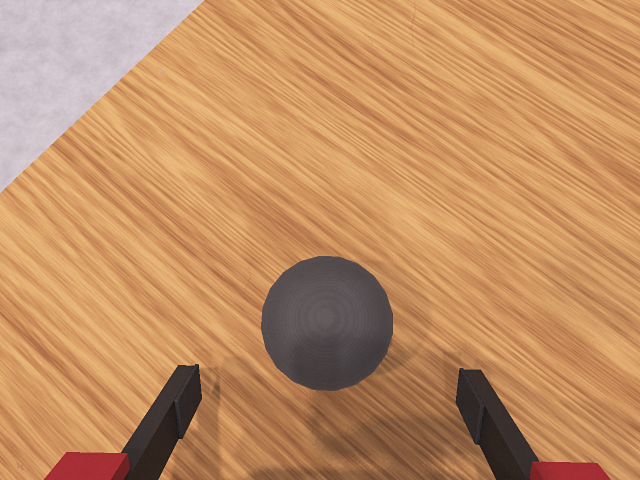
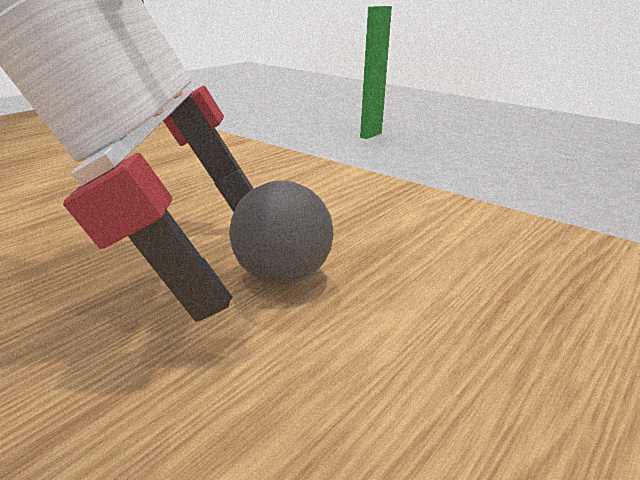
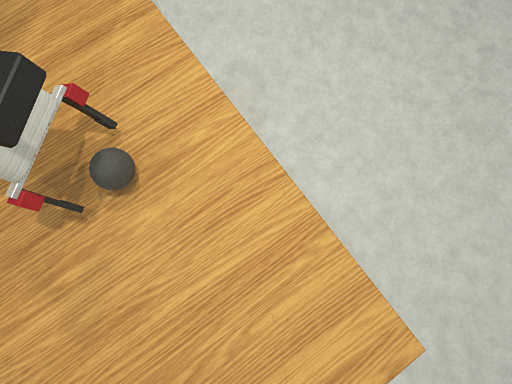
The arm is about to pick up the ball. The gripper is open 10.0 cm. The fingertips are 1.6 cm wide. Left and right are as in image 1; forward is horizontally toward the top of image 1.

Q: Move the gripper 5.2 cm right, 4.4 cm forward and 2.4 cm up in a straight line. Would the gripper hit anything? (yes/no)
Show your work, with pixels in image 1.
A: Path of the gripper's tip: [327, 383] to [474, 259]
Height above the table: 1.6 cm to 4.0 cm
After 3.5 cm, a finger hits the ball at [261, 328].
Answer: yes
